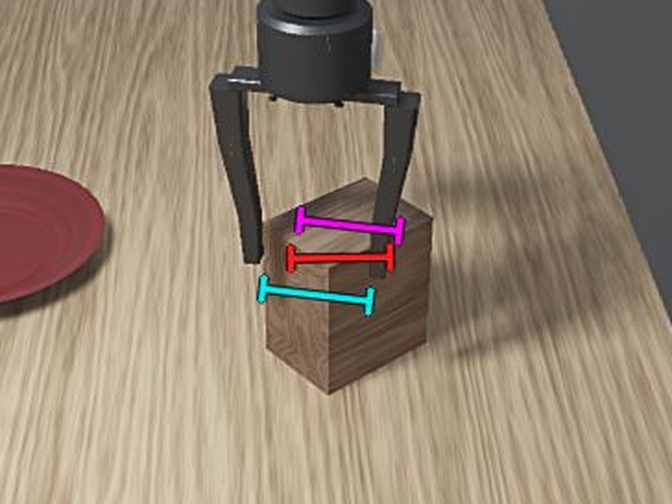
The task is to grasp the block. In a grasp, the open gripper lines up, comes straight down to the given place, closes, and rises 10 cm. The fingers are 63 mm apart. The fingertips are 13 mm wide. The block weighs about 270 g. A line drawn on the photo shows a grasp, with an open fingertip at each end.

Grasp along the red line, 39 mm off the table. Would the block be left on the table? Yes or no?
Yes
